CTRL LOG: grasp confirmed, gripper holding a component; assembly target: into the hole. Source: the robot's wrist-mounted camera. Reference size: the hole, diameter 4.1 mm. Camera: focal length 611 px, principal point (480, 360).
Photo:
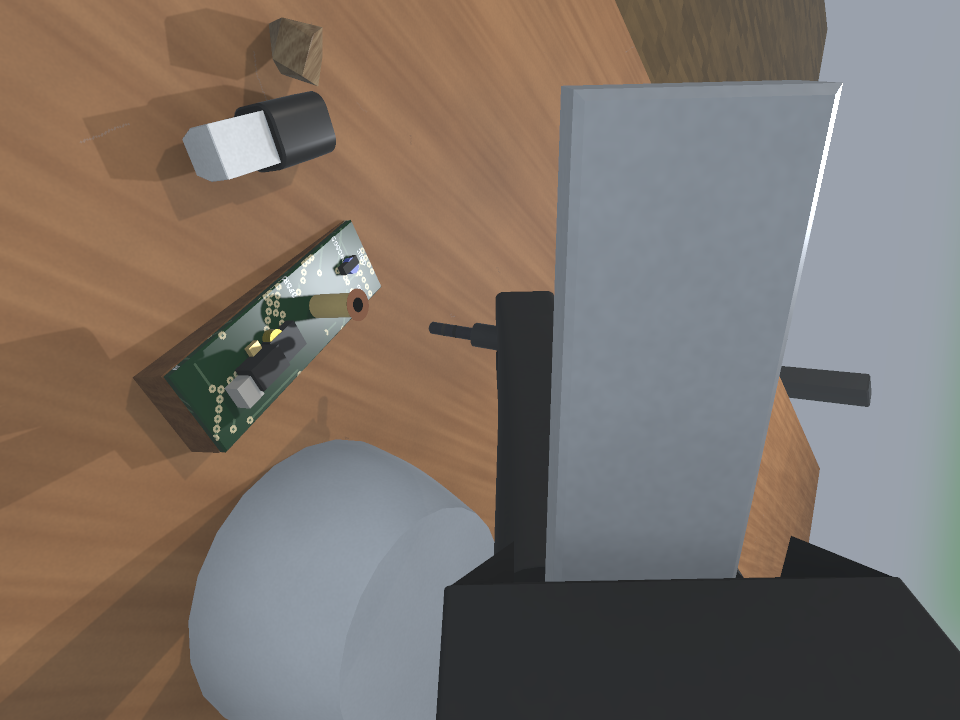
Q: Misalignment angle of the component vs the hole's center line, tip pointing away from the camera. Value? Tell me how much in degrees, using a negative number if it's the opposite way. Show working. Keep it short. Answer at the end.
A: Tip at (430, 327)
10 mm back along its center line: (462, 332)
If it were straight, that would be at (460, 327)
The difference has a component of 2.2 px away from the camera
At about 1.89 px/mm, that's 2.2 / 1.89 = 1.2 mm
Its tail end leans asin(1.2 / 10) = 7° that way, so its tip points toward the camera
=> -7
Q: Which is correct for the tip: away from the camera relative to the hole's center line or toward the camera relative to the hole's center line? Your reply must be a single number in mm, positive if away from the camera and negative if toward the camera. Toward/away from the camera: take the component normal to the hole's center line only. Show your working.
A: Tip at (430, 327), hole at (357, 304)
Gap along the axis ≈ 14.3 mm
Pushed straight in, it lands at (390, 327)
Its miss has a component of 32.1 px away from the camera
Scale that way ≈ 2.26 px/mm
Offset = 32.1 / 2.26 = 14.2 mm
=> 14.2
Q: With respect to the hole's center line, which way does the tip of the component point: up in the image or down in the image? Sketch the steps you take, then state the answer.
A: Tip at (430, 327)
10 mm back along its center line: (462, 332)
If it were straight, that would be at (460, 327)
The difference has a component of 5.6 px down in the image
At about 3.6 px/mm, that's 5.6 / 3.6 = 1.6 mm
Its tail end leans asin(1.6 / 10) = 9° that way, so its tip points up in the image
=> Up
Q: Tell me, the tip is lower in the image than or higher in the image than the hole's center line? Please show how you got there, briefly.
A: Tip at (430, 327), hole at (357, 304)
Gap along the axis ≈ 14.3 mm
Pushed straight in, it lands at (390, 327)
Its miss has a component of 23.9 px down in the image
Scale that way ≈ 3.5 px/mm
Offset = 23.9 / 3.5 = 6.8 mm
=> Lower
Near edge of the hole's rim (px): (352, 304)
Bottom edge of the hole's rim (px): (358, 312)
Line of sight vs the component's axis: 63°
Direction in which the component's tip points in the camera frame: [-0.91, -0.16, 0.38]
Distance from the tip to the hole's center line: 15.8 mm
